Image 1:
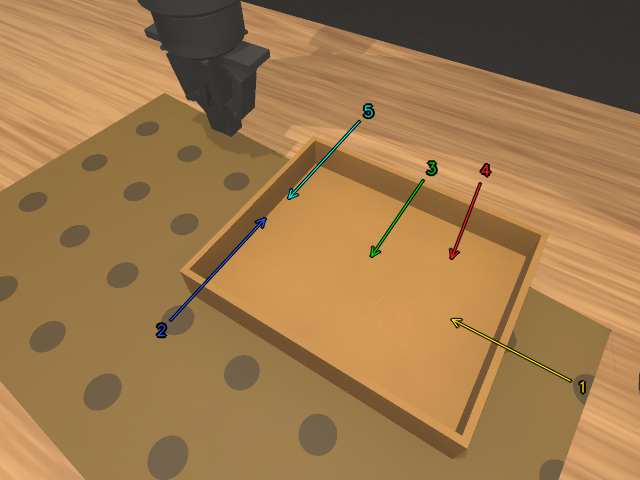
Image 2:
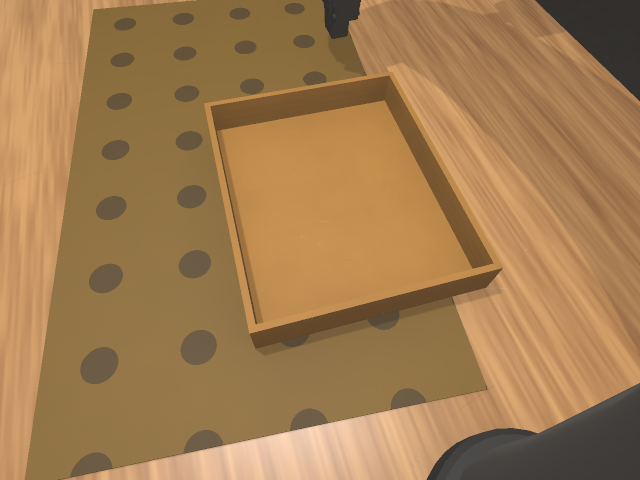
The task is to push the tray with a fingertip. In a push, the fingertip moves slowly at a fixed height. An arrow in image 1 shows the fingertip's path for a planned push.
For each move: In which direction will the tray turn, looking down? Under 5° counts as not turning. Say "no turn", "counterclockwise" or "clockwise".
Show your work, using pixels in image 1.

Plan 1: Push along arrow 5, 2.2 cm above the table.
Center of mass: [367, 269]
Path: [359, 121] to [288, 197]
Looking along the push, its line passes 7.1 cm right of the center of mass.
Pushing on the right turns it counterclockwise.
Answer: counterclockwise
